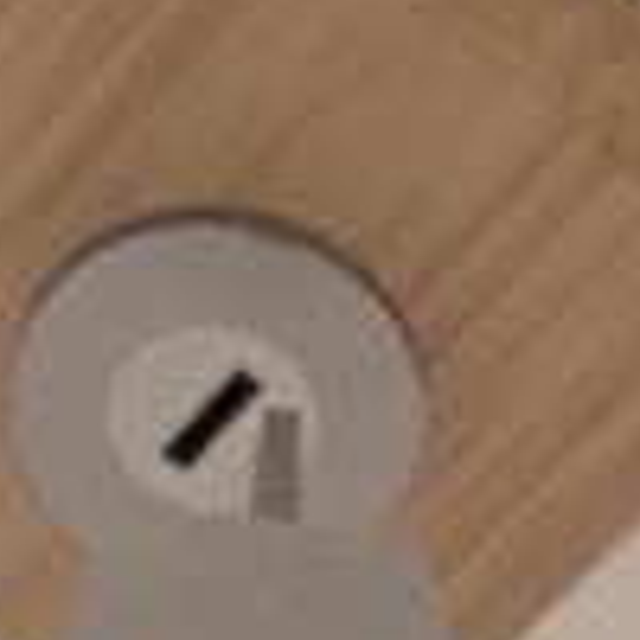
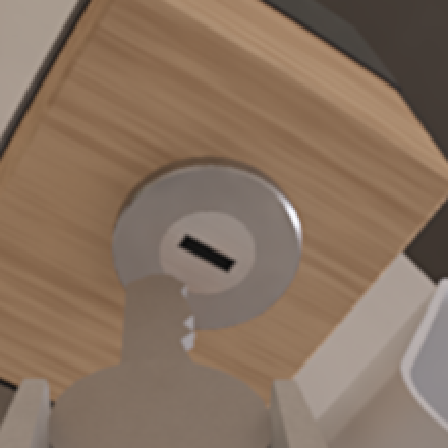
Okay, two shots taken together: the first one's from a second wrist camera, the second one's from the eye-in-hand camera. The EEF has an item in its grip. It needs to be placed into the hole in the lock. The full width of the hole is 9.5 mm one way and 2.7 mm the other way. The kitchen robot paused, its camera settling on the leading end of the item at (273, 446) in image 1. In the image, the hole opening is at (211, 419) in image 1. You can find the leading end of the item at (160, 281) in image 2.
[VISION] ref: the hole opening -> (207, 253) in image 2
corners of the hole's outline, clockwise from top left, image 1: (238, 363), (268, 385), (186, 474), (156, 452)
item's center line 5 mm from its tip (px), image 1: (272, 485)
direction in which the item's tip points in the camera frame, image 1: [0.01, -0.65, 0.76]
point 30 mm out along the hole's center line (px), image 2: (217, 373)
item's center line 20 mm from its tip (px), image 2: (159, 361)
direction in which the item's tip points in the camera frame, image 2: [-0.02, -0.49, 0.87]
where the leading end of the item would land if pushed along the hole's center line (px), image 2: (160, 226)
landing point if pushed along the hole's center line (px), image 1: (292, 339)
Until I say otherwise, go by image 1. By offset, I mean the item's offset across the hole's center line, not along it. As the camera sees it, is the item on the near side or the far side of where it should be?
the near side
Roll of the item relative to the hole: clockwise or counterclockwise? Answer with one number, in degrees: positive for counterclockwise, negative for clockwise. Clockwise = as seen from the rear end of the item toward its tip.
31
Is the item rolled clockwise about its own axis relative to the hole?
no
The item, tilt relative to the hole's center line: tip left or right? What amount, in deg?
4° left
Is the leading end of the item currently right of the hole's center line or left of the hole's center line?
right
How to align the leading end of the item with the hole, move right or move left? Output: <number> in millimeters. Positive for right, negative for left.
-4
